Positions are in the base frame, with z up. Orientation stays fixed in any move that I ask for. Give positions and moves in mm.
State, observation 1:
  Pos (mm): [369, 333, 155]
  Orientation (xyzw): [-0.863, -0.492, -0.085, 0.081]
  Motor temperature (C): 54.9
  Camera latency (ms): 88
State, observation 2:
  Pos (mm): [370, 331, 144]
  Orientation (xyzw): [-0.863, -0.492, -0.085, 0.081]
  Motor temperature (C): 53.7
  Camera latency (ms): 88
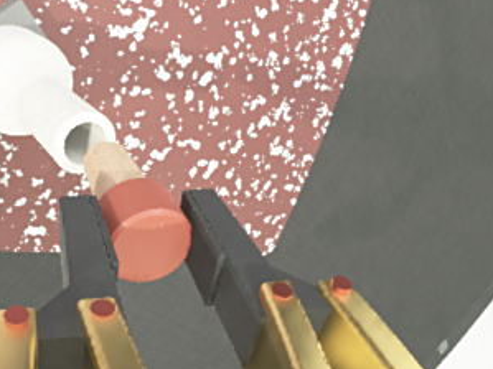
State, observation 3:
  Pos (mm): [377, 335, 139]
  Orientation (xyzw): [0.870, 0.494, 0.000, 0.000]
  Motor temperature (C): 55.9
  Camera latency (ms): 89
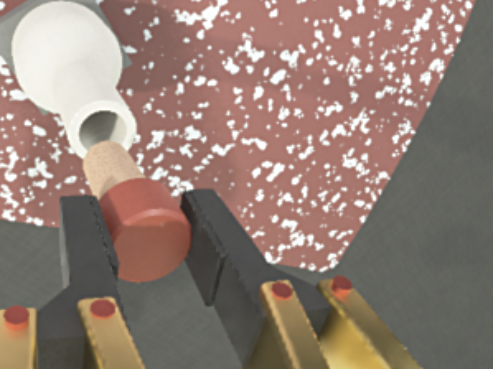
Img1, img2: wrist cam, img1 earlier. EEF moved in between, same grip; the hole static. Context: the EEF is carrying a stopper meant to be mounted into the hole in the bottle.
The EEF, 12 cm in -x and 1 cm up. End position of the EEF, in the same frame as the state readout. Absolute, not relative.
[257, 335, 149]
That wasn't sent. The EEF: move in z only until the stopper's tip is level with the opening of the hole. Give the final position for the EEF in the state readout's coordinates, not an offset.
[377, 335, 125]
